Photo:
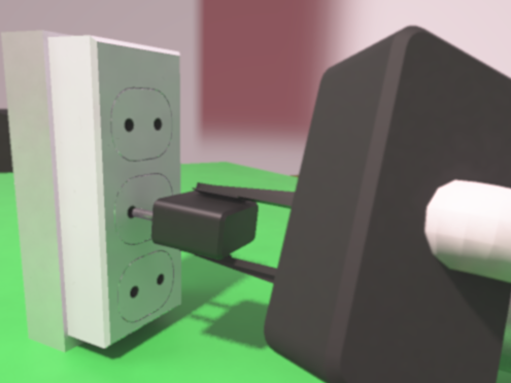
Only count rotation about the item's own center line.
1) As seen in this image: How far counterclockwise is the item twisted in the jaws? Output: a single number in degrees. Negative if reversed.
20

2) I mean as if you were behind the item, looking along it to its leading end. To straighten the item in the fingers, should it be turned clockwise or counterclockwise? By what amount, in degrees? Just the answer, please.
20° clockwise

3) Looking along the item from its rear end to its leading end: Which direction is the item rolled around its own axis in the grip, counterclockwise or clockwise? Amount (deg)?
20° counterclockwise
